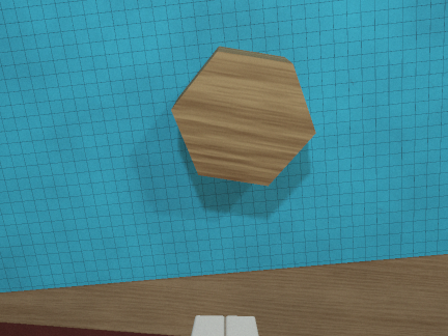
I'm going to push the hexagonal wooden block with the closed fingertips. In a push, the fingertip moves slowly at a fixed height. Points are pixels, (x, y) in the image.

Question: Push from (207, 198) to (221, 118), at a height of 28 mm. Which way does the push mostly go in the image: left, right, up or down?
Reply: up

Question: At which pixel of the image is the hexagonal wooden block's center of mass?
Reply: (242, 114)

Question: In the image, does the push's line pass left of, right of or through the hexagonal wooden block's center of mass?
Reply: Left of it

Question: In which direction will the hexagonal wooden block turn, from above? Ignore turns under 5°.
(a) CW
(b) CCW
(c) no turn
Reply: a
